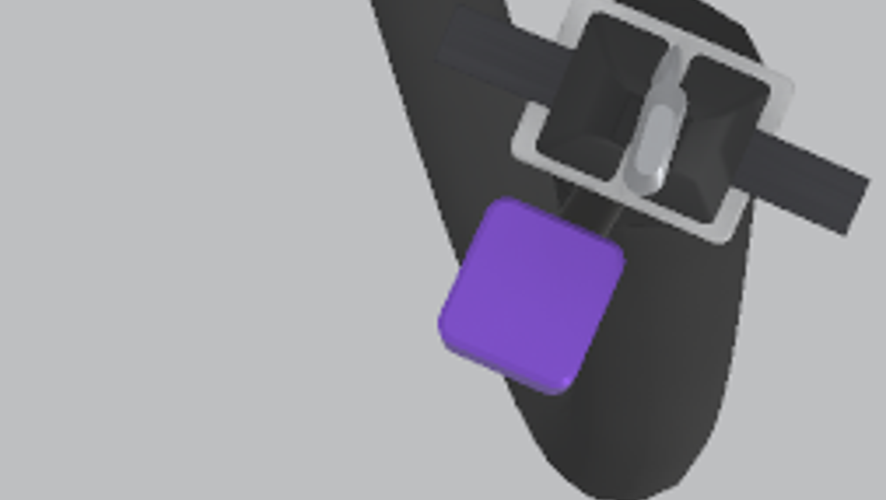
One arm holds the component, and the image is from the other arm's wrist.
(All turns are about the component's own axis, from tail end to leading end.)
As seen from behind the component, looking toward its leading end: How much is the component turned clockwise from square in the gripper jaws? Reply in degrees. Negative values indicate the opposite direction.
6
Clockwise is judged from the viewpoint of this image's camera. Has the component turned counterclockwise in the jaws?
Yes
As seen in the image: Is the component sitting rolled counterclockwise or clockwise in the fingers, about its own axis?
Counterclockwise
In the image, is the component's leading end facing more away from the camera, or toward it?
Toward
